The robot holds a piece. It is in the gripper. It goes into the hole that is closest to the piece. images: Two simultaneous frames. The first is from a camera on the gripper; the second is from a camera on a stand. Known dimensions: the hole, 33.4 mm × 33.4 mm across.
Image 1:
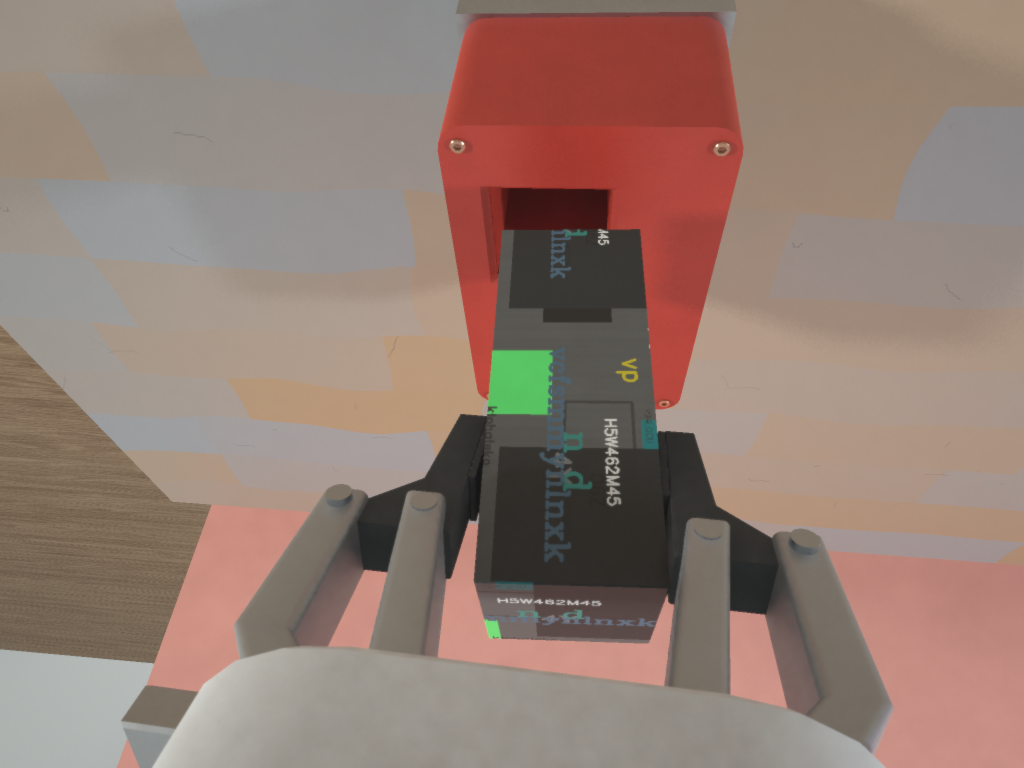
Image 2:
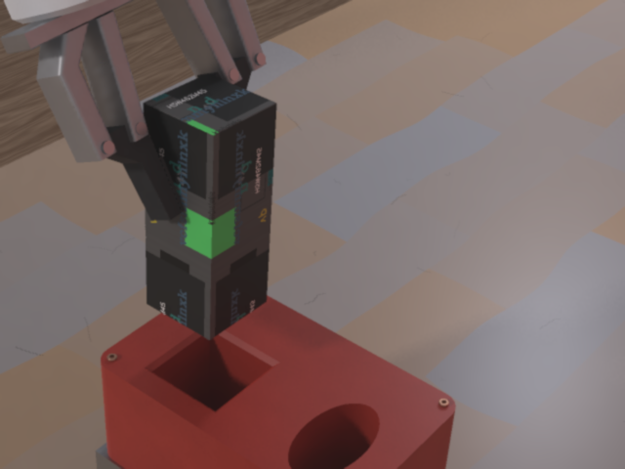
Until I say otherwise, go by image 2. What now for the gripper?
Swing the piece's back end 2 degrees closer to the camera, pivoting on its tip. Shift the piece 2.0 mm right and 10.5 mm closer to the camera. Then slide it straight in.
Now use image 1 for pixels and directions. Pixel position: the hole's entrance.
(550, 239)
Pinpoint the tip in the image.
(569, 277)
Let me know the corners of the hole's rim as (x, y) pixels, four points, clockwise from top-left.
(487, 192), (613, 194), (606, 282), (496, 278)
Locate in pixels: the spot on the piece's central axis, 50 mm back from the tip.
(569, 445)
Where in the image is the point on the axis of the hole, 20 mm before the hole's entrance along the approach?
(546, 292)
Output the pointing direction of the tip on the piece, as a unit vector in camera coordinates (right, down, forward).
[0.05, -0.81, 0.58]
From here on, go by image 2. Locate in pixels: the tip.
(207, 303)
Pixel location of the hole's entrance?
(212, 365)
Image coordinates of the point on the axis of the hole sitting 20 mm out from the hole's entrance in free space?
(212, 326)
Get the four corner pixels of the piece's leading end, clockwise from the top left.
(146, 304), (204, 268), (266, 302), (209, 340)
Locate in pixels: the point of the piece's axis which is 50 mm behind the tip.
(208, 192)
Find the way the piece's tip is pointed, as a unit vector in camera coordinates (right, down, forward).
[-0.06, 0.83, 0.55]
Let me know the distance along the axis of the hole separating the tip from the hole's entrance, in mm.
22.6 mm
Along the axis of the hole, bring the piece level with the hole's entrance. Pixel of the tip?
(207, 347)
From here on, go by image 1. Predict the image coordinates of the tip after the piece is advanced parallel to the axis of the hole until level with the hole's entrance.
(573, 217)
